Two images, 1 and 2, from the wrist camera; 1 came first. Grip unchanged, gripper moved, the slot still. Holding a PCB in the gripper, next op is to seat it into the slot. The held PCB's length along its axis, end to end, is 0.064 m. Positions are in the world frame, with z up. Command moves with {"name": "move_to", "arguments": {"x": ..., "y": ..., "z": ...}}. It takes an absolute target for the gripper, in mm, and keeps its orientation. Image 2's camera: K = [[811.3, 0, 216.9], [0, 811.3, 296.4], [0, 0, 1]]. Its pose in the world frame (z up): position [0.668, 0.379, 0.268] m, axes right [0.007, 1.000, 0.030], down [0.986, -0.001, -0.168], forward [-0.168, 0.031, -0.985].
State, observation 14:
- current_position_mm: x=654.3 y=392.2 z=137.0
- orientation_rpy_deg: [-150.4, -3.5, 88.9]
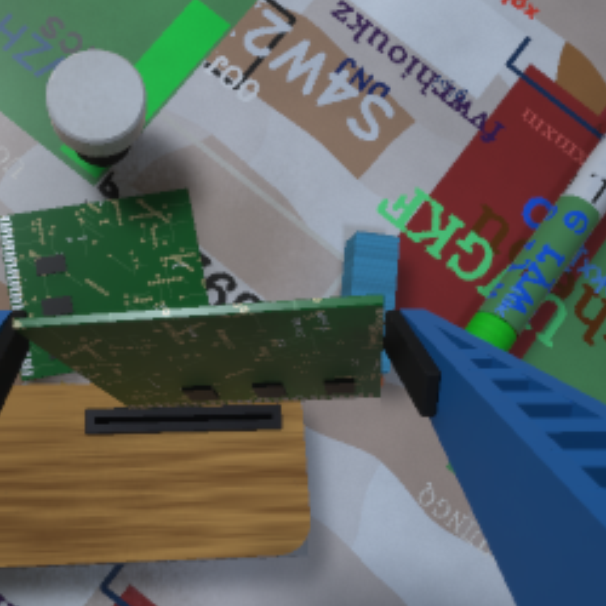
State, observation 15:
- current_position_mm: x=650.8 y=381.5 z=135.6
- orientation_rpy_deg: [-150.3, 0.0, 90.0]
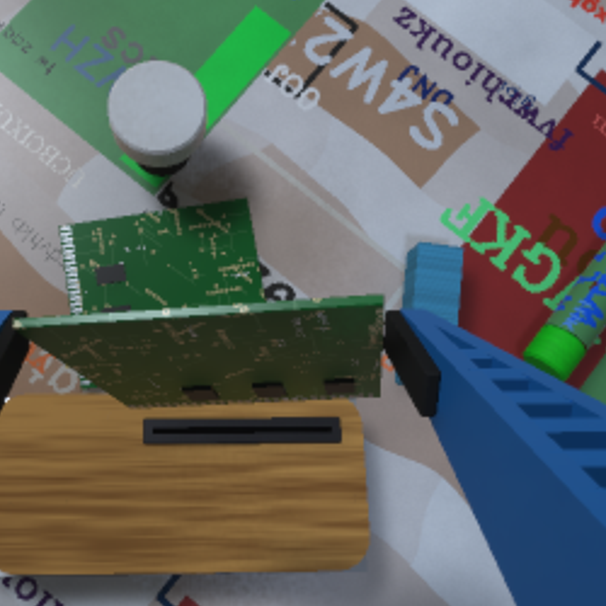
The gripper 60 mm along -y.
{"name": "move_to", "arguments": {"x": 650.8, "y": 321.5, "z": 135.6}}
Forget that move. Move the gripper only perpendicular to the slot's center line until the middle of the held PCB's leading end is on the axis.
{"name": "move_to", "arguments": {"x": 645.0, "y": 384.0, "z": 134.7}}
